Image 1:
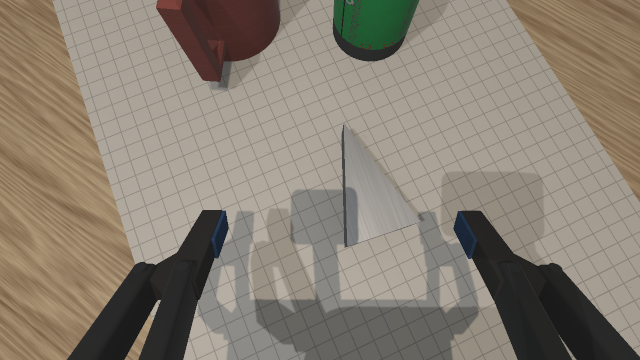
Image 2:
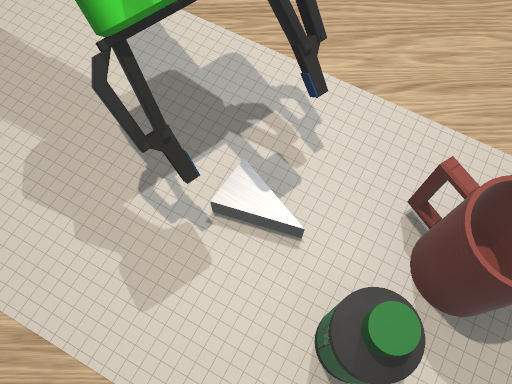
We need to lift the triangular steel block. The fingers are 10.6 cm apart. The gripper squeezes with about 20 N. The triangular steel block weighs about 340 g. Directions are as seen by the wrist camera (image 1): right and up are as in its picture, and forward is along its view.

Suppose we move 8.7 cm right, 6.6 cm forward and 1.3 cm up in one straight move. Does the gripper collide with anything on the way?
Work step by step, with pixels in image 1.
Path of the gripper's tip: (341, 219) to (467, 188)
Height above the table: 7.2 cm to 1.1 cm
After 7.9 cm, a finger hits the triangular steel block at (345, 202).
Answer: Yes

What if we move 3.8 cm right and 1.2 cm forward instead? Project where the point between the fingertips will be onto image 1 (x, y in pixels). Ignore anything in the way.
(416, 216)

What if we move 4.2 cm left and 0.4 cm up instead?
(251, 211)

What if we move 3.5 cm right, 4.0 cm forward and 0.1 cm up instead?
(397, 209)

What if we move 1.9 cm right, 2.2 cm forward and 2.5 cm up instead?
(375, 167)
